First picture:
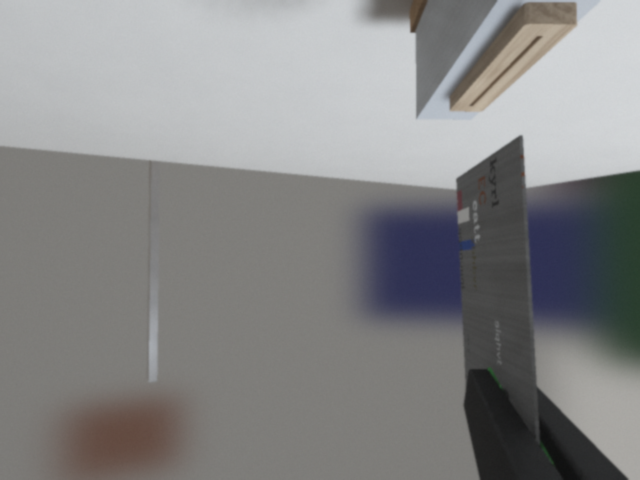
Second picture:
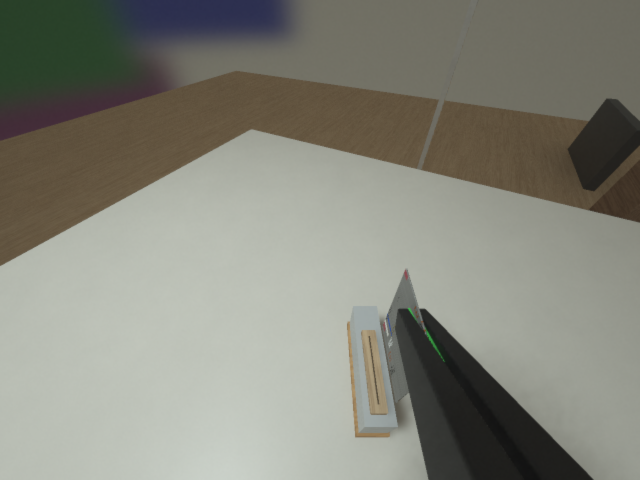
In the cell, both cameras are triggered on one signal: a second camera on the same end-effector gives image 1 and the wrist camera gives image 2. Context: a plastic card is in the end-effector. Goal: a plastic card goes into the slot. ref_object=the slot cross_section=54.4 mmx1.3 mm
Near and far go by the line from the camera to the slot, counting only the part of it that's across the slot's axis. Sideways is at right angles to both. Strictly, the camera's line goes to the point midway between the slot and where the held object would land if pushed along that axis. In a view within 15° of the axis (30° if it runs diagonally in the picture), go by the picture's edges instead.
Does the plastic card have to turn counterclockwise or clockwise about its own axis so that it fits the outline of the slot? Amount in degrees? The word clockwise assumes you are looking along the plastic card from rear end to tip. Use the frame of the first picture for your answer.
0°
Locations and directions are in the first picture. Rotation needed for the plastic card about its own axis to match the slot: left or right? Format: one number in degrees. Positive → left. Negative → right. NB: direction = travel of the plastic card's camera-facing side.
0
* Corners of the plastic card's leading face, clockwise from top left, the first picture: [457, 177], [517, 136], [520, 136], [459, 177]
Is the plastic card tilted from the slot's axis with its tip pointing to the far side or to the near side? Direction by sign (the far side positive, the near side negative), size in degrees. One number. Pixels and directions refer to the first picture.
1
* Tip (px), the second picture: [388, 361]
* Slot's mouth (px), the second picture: [373, 367]
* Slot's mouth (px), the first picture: [498, 78]
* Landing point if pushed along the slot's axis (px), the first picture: [482, 73]
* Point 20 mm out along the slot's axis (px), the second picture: [377, 359]
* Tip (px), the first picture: [483, 160]
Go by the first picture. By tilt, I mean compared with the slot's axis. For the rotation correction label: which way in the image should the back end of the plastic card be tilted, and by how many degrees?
Left, 2°
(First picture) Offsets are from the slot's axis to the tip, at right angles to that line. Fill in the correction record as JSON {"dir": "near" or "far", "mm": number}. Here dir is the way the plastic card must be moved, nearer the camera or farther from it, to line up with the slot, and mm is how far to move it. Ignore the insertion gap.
{"dir": "far", "mm": 5.9}
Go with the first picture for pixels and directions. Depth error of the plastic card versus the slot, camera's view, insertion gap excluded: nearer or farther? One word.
nearer
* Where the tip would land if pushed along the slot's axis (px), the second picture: [382, 371]
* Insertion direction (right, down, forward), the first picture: [0.00, -1.00, 0.03]
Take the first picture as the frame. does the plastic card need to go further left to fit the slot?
no
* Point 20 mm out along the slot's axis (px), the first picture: [499, 139]
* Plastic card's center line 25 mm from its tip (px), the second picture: [395, 350]
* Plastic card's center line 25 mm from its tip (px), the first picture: [486, 240]
